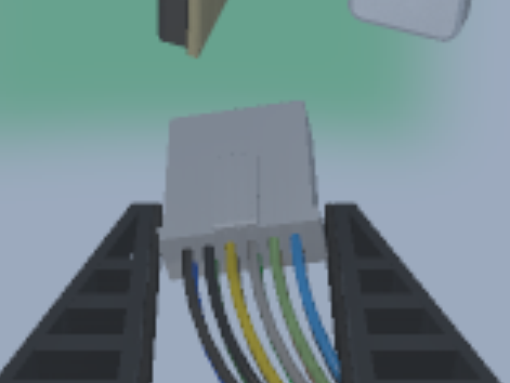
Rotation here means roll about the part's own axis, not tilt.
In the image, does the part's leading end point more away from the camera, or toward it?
away

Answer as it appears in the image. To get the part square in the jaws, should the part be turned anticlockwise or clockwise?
clockwise

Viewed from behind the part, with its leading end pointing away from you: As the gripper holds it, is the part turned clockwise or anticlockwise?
anticlockwise

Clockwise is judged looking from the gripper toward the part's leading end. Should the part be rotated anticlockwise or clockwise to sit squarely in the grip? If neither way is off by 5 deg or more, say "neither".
clockwise

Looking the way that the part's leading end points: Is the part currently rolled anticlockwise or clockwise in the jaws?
anticlockwise
